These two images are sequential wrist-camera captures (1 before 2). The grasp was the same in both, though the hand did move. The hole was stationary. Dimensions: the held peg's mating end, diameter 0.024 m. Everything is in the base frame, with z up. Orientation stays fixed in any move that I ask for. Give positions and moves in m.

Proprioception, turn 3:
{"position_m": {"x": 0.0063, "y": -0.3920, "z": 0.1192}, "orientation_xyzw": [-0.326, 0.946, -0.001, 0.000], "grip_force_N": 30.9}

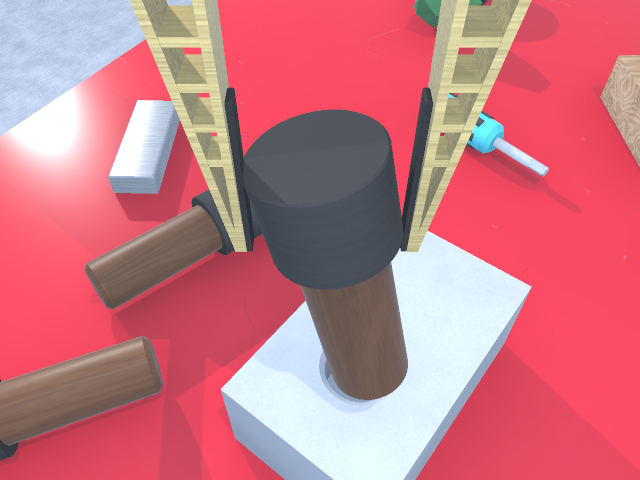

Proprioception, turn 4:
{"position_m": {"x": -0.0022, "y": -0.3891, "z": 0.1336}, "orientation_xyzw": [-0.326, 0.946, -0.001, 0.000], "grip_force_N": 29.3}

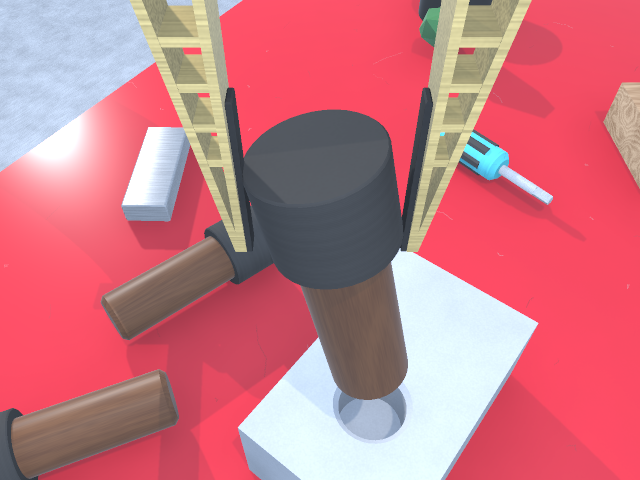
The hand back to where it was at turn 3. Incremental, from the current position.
{"x": 0.0085, "y": -0.0029, "z": -0.0144}
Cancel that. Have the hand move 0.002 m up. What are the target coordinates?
{"x": -0.0022, "y": -0.3891, "z": 0.1356}
